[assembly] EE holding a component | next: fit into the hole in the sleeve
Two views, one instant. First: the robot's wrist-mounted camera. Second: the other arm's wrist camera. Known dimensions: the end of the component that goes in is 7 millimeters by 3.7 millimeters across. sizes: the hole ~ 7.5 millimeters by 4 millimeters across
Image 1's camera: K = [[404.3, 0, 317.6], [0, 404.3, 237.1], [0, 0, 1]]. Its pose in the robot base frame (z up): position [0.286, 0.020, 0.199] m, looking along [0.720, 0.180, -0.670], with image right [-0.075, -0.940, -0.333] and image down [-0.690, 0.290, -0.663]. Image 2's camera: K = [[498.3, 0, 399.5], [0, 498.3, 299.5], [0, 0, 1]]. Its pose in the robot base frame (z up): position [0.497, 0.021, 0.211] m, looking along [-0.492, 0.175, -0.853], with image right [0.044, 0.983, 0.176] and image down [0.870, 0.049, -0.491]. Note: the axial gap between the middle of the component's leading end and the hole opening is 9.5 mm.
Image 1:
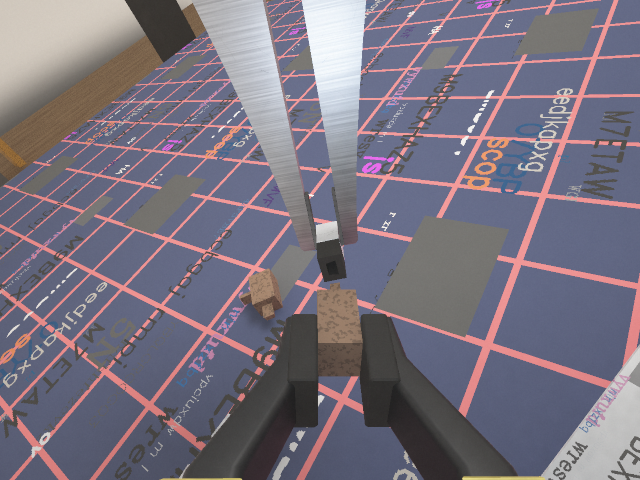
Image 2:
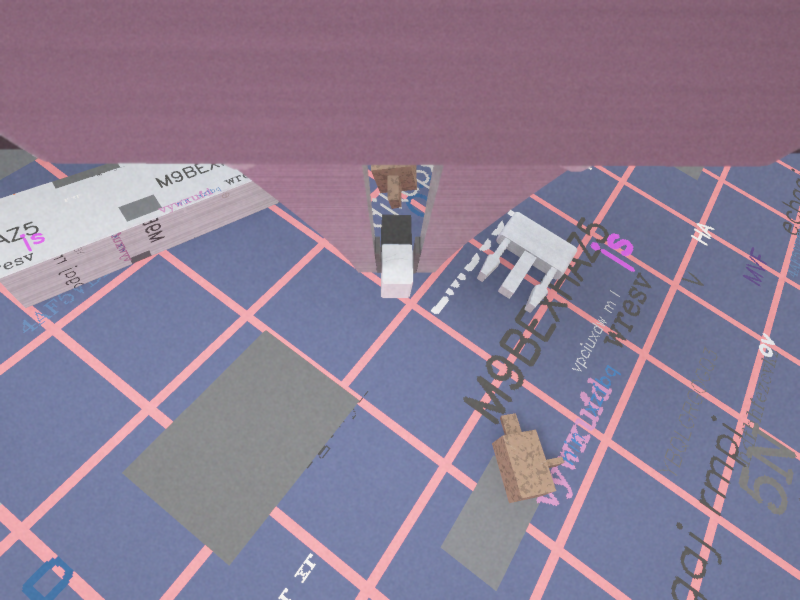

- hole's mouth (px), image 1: (332, 268)
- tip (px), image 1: (334, 289)
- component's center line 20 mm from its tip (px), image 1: (337, 327)
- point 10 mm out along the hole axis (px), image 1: (333, 285)
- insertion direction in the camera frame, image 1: [-0.03, -0.59, 0.81]
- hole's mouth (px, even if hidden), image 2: (395, 224)
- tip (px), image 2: (394, 204)
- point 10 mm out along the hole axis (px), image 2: (395, 199)
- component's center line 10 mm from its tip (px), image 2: (394, 178)
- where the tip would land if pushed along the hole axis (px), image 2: (395, 228)
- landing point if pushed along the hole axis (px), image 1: (333, 272)

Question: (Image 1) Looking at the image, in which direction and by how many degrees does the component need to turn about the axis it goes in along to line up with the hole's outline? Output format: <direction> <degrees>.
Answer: counterclockwise 14

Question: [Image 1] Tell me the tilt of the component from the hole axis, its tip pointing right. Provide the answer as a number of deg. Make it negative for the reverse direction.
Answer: +1

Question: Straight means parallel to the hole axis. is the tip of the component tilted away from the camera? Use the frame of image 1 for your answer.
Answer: yes

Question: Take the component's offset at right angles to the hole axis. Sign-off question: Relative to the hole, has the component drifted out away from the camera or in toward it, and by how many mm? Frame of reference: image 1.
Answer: Out away from the camera, 2.4 mm

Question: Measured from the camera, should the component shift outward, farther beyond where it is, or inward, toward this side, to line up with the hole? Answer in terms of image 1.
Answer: Inward

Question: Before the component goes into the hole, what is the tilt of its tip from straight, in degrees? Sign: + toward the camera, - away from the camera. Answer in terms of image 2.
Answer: -3°
